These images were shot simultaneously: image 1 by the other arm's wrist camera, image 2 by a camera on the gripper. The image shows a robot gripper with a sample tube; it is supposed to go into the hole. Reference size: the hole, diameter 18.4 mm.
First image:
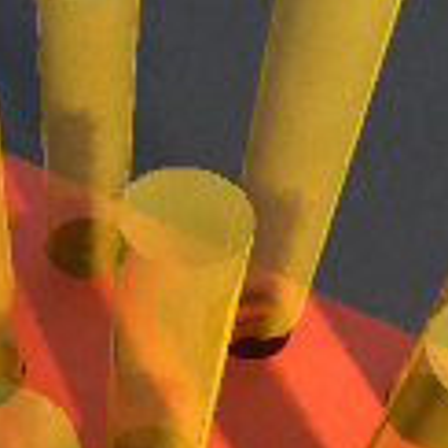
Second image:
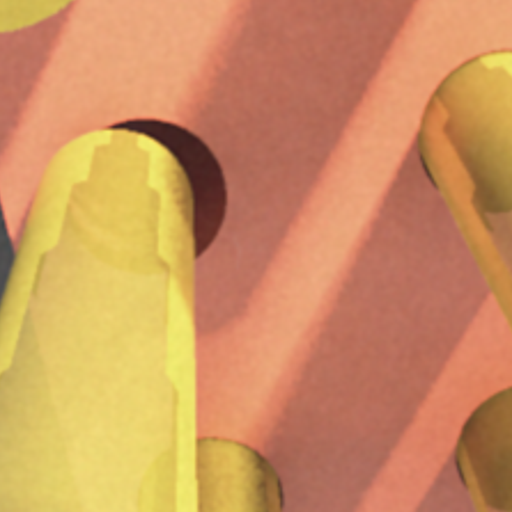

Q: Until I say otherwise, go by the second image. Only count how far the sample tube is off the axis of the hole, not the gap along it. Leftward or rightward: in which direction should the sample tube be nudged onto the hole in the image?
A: Rightward

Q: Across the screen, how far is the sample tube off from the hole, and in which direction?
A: 3.3 mm to the left
